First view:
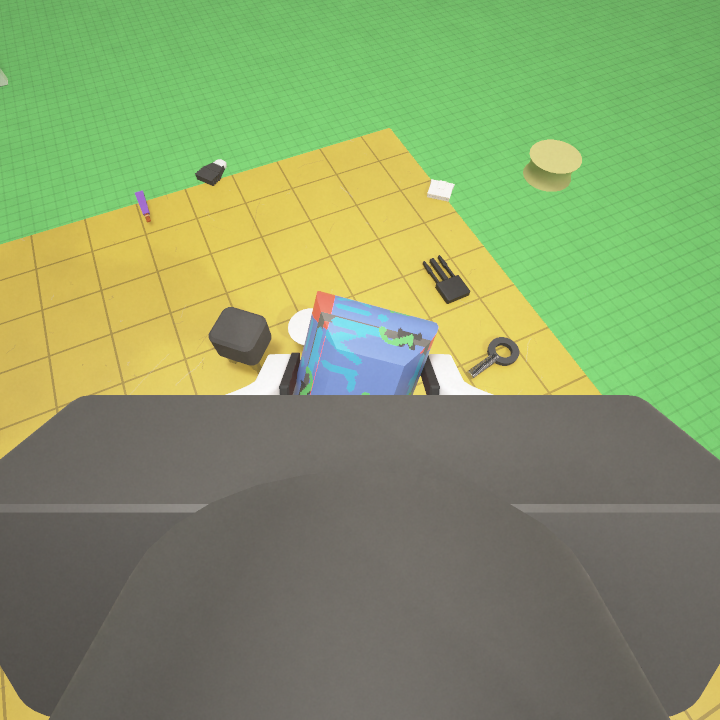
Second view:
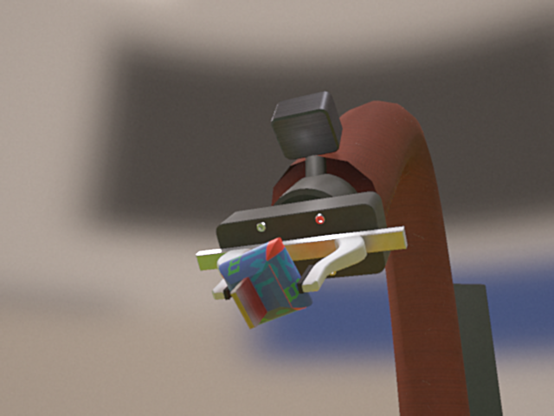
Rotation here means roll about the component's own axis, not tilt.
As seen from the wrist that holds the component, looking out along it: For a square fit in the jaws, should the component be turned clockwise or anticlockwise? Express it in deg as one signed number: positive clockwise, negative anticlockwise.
-16

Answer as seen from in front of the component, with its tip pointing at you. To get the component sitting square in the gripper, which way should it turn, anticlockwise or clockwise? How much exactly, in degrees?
16 deg clockwise
